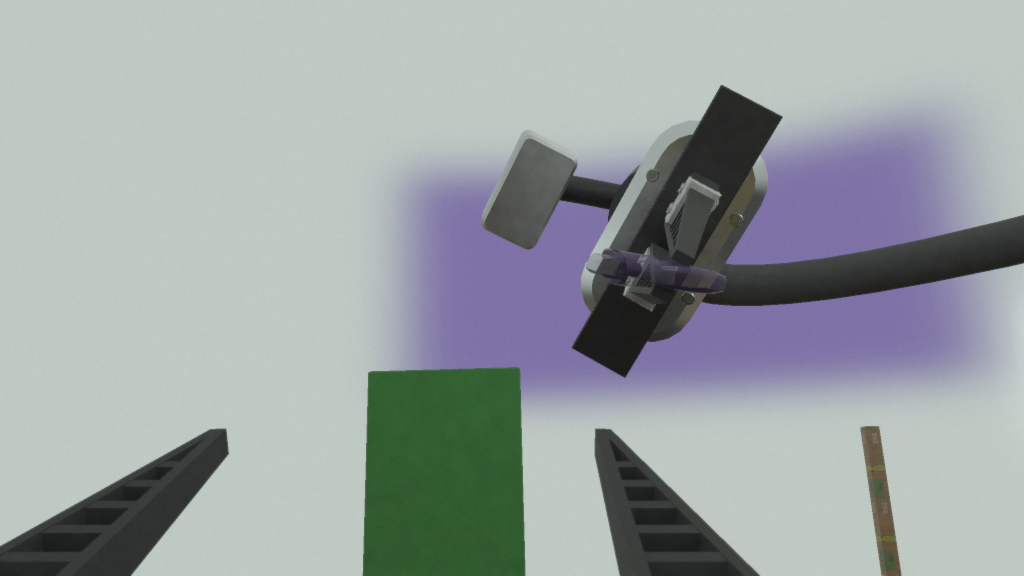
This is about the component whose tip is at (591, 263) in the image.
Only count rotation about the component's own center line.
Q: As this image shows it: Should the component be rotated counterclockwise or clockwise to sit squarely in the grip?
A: clockwise

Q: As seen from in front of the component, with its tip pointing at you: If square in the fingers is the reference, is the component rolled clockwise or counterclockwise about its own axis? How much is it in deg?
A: counterclockwise, 16°

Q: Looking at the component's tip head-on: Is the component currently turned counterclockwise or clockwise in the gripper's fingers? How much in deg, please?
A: counterclockwise, 16°

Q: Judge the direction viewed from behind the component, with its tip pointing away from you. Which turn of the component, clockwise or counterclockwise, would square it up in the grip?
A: counterclockwise
